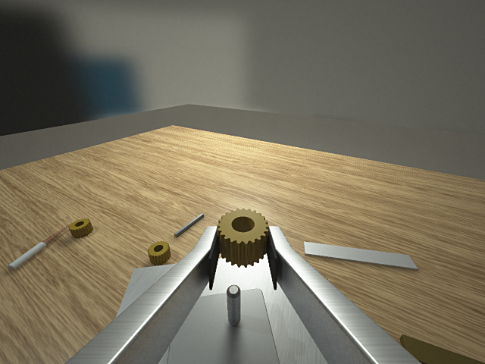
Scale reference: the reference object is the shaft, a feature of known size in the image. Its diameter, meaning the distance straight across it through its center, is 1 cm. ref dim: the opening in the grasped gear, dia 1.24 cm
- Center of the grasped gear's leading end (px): (242, 246)
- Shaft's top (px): (233, 289)
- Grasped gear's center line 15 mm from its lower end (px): (243, 227)
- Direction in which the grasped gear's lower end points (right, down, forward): [0.00, 0.88, 0.48]
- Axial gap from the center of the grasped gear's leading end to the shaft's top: 46.9 mm
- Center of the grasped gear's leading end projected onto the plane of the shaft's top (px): (242, 297)
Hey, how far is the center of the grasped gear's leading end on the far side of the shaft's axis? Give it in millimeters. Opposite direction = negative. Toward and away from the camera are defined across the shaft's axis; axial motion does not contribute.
-5.5
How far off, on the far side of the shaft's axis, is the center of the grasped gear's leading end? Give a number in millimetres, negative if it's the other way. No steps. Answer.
-5.5
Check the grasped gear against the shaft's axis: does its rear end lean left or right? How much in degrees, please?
0°
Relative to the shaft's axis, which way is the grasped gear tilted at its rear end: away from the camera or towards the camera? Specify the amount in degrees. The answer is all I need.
Towards, 1°
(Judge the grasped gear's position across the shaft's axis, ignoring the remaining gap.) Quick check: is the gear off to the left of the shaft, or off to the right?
It's off to the right.
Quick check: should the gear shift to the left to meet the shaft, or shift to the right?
It should shift to the left.
